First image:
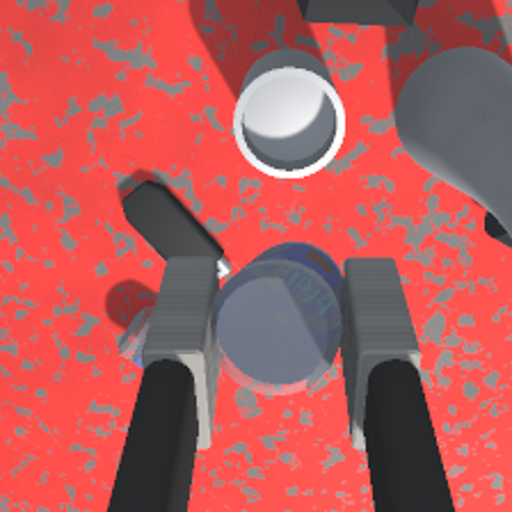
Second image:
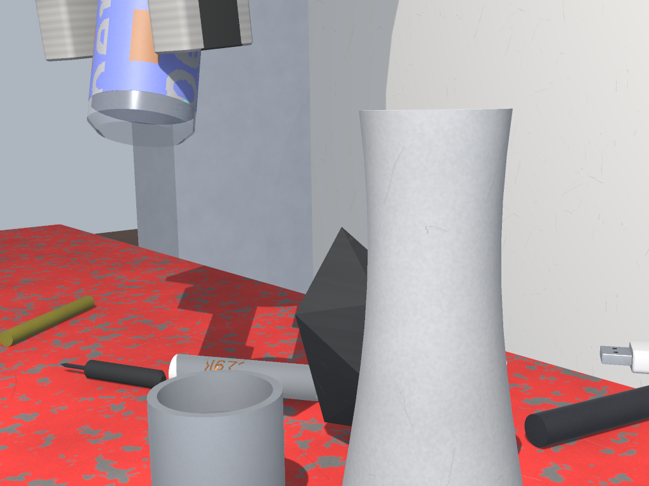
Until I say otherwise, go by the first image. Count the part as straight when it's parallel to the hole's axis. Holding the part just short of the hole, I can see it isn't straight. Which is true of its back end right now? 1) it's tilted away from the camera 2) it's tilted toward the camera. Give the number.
2
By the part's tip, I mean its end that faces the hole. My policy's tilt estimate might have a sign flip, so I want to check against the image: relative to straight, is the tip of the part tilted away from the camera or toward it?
The tip is tilted away from the camera.
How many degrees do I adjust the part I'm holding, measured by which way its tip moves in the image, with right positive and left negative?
-6°
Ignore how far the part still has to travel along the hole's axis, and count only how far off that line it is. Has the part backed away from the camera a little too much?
Yes
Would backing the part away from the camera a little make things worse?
Yes
